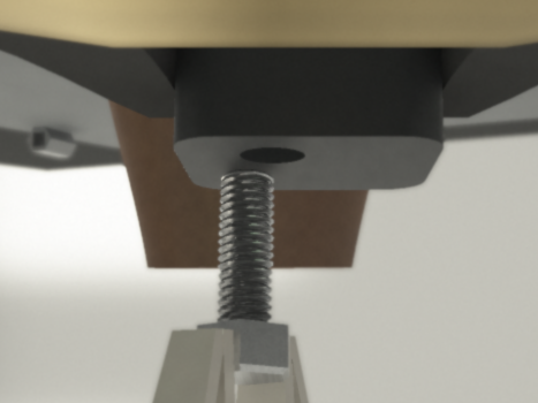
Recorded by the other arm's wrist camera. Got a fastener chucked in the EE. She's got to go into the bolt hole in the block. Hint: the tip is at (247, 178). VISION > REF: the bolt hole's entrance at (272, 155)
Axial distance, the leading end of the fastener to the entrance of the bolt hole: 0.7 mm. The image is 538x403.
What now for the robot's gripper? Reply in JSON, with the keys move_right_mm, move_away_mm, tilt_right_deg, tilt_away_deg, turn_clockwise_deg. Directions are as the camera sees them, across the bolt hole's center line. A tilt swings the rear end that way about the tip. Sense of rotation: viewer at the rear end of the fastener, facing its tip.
{"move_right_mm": 3.5, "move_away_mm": -11.1, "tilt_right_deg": 0, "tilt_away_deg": 8, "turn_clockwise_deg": 0}
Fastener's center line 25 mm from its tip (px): (244, 346)
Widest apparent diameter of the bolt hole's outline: 65 px
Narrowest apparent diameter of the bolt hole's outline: 16 px
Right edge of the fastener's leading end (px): (273, 178)
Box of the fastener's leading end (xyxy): [221, 168, 273, 187]
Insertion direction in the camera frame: [0.00, -0.98, 0.21]
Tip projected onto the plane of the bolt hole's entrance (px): (247, 173)
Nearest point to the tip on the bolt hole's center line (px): (272, 160)
